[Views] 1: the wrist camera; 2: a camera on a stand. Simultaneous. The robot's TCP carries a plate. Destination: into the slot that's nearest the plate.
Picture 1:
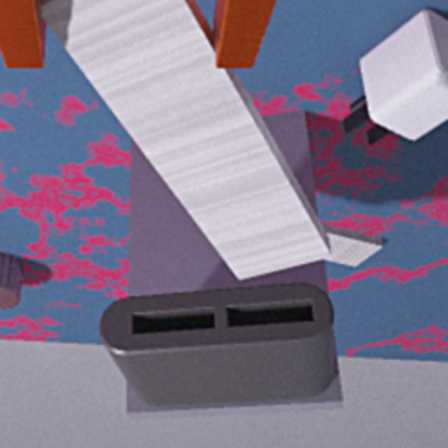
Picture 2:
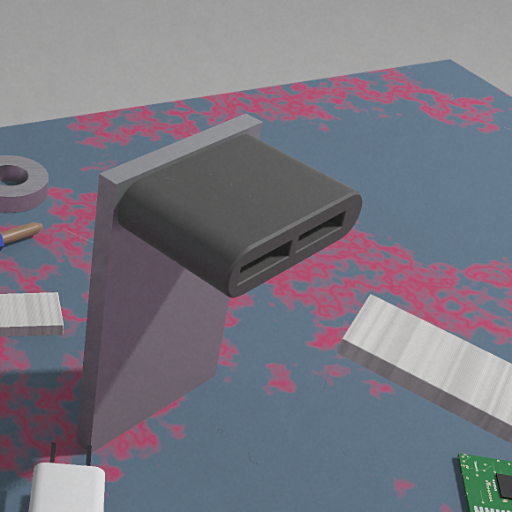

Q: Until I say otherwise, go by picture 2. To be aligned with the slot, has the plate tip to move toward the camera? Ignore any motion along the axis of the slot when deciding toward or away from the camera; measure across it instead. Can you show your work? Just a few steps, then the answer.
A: Picture 2: tip at (353, 322), slot at (265, 262)
Picture 1: tip at (283, 259), slot at (269, 313)
Let g be the gap along the axis, d the offset away from picture 2's camera, and s the offset downward in picture 2
s ≈ 1.5 mm
In picture 2 it looks 29.3 mm out along the axis: 0.89 g + 0.45 d = 29.3
In picture 1 it looks 5.3 mm across the axis (right is positive): -0.73 d + 0.68 s = 5.3
Solving: g = 35.9 mm, d = -5.9 mm
=> No
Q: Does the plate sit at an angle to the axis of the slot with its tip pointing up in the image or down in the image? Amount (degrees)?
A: Down, 5°
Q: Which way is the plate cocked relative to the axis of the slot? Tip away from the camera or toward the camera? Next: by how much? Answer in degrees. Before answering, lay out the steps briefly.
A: If it were straight, the plate would be seen about 69° from end-on
It's seen about 87° from end-on
Its back end leans 87 - 69 = 18° away from the camera, so its tip points toward the camera
=> Toward, 18°
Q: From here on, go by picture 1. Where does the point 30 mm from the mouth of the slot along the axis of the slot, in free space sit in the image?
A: (262, 263)
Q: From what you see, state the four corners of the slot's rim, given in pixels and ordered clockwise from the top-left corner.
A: (227, 306), (311, 300), (314, 320), (228, 326)
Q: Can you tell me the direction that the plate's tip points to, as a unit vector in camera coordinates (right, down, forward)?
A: [0.48, 0.57, 0.66]
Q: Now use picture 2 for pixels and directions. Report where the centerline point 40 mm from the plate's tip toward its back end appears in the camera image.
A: (491, 392)
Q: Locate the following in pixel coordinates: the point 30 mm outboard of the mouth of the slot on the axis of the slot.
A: (346, 311)
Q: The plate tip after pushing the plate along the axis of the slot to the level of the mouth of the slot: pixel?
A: (255, 261)
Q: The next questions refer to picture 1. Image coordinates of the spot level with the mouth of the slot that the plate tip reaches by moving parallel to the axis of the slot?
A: (290, 319)
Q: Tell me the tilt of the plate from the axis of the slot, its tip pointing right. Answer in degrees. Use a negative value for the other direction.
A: 16
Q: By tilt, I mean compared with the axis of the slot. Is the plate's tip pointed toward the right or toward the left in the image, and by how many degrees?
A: Toward the right, 16°
